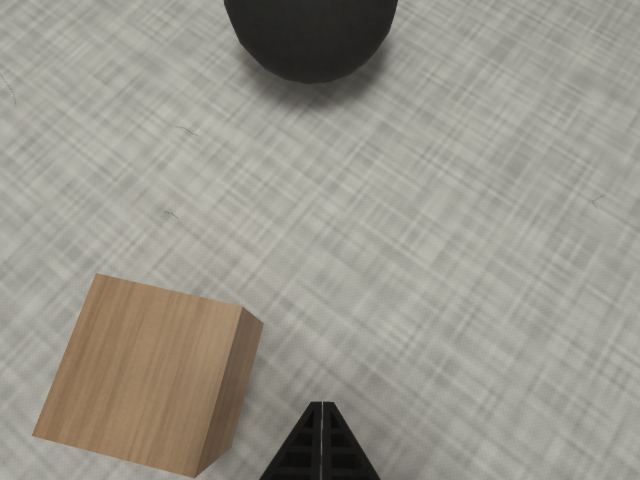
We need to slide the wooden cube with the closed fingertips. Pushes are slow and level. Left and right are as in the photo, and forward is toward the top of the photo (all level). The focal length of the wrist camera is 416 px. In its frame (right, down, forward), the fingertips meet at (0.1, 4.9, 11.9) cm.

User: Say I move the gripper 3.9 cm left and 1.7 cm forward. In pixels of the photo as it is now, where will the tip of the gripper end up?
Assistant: (191, 348)

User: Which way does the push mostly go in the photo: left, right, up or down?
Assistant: left

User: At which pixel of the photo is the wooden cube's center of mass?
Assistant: (170, 368)

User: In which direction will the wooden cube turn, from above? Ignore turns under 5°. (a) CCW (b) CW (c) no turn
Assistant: a
